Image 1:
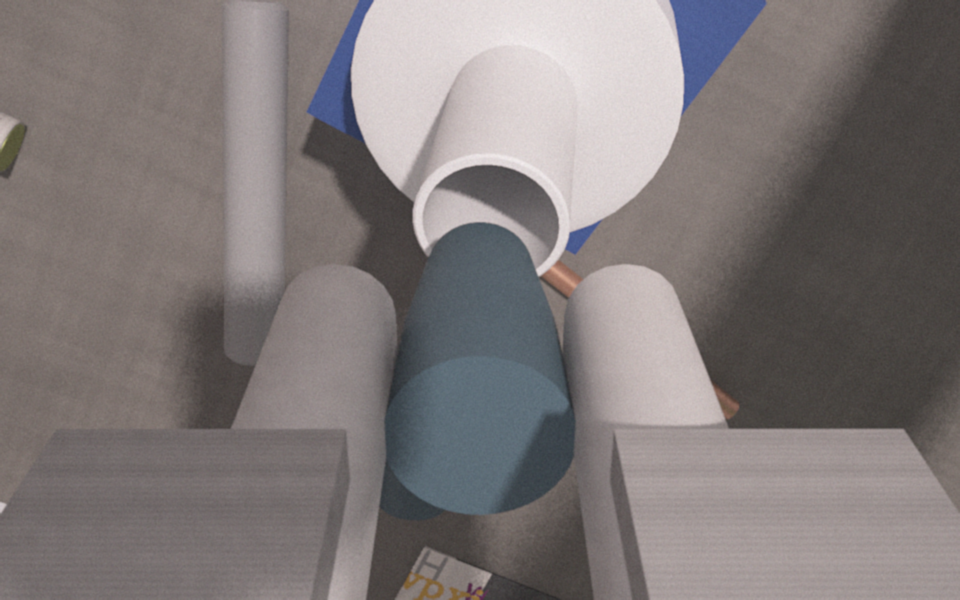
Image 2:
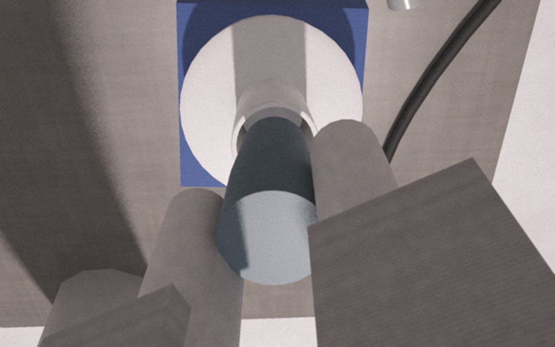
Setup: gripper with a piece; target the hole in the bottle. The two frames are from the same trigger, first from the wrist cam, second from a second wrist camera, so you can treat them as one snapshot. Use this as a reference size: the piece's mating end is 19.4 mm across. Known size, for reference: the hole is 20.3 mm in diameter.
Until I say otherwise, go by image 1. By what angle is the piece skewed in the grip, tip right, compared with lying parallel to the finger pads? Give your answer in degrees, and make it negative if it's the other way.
0
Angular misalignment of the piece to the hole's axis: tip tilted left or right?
left
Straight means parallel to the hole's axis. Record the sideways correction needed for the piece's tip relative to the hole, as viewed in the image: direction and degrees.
Right, 5°
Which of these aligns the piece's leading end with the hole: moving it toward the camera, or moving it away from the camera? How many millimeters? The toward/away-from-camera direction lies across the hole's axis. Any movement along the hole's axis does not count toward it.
2.4 mm toward
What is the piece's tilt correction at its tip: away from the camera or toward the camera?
The tip needs 9° toward the camera.
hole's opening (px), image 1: x=490, y=225
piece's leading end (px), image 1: x=479, y=270
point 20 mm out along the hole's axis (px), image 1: x=474, y=307
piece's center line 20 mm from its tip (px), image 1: x=479, y=342
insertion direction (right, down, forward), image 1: [0.11, -0.59, 0.80]
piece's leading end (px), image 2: x=274, y=145
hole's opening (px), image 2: x=275, y=145
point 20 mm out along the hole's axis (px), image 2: x=278, y=168
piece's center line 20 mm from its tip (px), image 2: x=274, y=185
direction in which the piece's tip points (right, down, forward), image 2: [0.00, -0.47, 0.88]
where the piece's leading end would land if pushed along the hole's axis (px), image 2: x=273, y=136
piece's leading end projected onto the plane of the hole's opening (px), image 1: x=486, y=238
